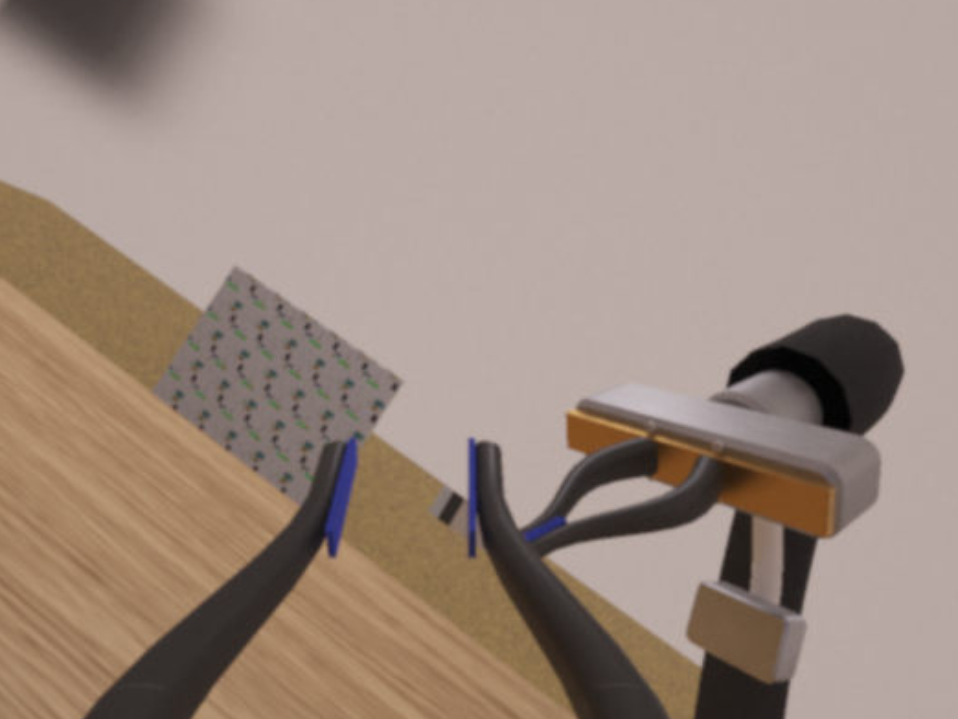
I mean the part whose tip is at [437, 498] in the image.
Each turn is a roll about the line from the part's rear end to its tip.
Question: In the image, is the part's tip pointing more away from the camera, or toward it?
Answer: toward
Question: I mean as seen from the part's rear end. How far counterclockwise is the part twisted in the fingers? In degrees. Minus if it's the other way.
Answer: 0.0
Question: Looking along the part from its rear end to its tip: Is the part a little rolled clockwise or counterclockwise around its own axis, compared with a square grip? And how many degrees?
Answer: 0.0°
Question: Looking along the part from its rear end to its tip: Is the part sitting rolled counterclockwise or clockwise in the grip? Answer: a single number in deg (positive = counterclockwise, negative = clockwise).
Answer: 0.0
